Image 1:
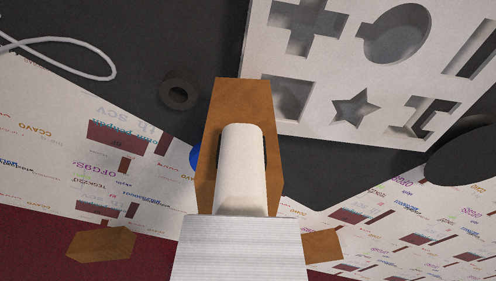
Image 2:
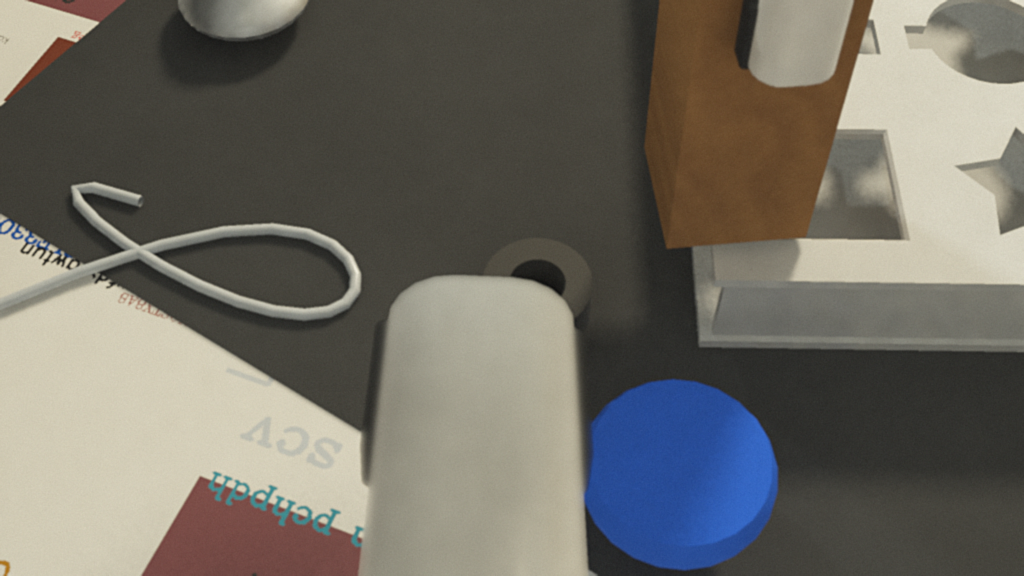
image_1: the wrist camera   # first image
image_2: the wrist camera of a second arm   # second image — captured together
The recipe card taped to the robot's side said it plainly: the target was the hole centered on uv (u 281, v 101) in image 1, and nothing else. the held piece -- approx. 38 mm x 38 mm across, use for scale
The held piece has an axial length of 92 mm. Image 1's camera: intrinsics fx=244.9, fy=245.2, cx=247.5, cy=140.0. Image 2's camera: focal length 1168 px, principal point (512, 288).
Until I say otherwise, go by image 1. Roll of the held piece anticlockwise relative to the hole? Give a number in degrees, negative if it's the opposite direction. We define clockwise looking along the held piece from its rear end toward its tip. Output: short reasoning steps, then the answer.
Across its tip, its midline runs from (216, 100) to (266, 102)
Matched to the hole, that would run from (216, 97) to (266, 105)
So it's rolled about 6° anticlockwise
Answer: +6
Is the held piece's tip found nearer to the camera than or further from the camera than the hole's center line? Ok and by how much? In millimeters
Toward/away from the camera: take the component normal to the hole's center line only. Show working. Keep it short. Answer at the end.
Image 1: tip at (241, 101), hole at (281, 101)
Image 2: tip at (722, 190), hole at (826, 182)
Let g be the gap along the axis, d the offset away from image 1's camera, and s the offset to the right in image 1
s ≈ -29.9 mm
In image 1 it looks -5.1 mm out along the axis: 0.59 g + 0.8 d + 0.11 s = -5.1
In image 2 it looks -10.5 mm out along the axis: 0.66 g - 0.6 d + 0.45 s = -10.5
Solving: g = 1.4 mm, d = -3.3 mm
Answer: 3.3 mm nearer
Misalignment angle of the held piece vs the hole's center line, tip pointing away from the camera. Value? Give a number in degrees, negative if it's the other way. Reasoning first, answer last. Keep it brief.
Tip at (241, 101)
20 mm back along its center line: (241, 117)
If it were straight, that would be at (241, 118)
The difference has a component of 1.3 px nearer to the camera
At about 1.13 px/mm, that's 1.3 / 1.13 = 1.2 mm
Its rear end leans asin(1.2 / 20) = 3° that way, so its tip points further from the camera
Answer: +3
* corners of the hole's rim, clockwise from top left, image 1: (261, 74), (314, 82), (297, 123), (252, 117)
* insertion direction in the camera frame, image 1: [0.00, -0.71, 0.71]
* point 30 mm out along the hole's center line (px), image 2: (851, 109)
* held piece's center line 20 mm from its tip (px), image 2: (732, 140)
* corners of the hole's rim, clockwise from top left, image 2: (751, 130), (884, 131), (906, 238), (764, 236)
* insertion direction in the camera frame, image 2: [0.01, 0.56, 0.83]
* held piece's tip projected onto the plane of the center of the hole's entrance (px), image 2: (721, 193)
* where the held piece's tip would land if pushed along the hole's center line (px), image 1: (241, 100)
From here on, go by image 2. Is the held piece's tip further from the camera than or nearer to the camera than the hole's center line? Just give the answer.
nearer
